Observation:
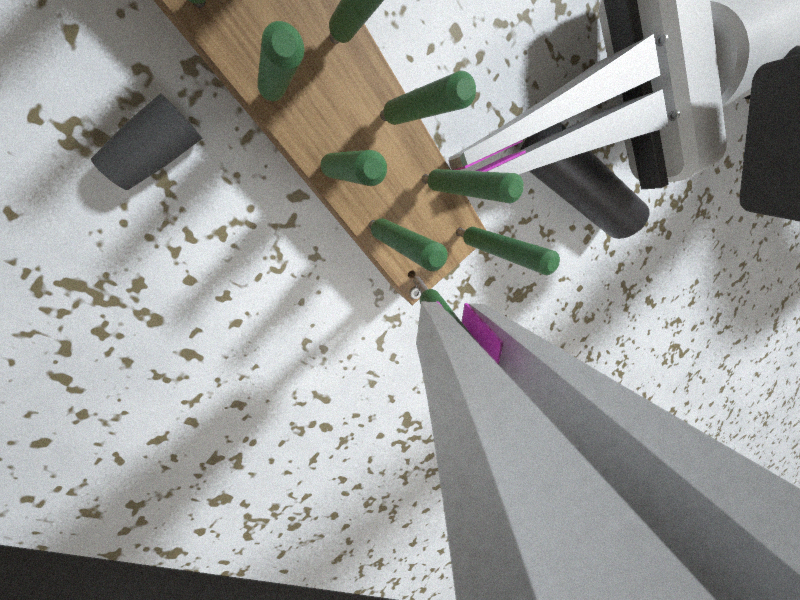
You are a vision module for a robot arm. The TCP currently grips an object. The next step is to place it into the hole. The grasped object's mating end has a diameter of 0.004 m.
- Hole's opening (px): (411, 274)
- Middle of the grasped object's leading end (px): (414, 276)
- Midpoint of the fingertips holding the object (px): (448, 322)
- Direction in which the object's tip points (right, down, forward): [-0.14, -0.34, 0.93]
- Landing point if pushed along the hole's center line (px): (414, 276)

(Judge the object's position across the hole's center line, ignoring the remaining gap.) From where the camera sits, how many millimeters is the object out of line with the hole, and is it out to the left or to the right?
2 mm, to the right

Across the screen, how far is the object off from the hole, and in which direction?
2 mm to the right

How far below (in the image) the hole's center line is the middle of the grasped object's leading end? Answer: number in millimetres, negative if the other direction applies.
1

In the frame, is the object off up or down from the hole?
down

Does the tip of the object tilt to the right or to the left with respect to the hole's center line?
Right

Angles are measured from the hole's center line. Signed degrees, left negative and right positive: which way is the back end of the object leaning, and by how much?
-12°
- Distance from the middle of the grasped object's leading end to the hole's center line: 2 mm
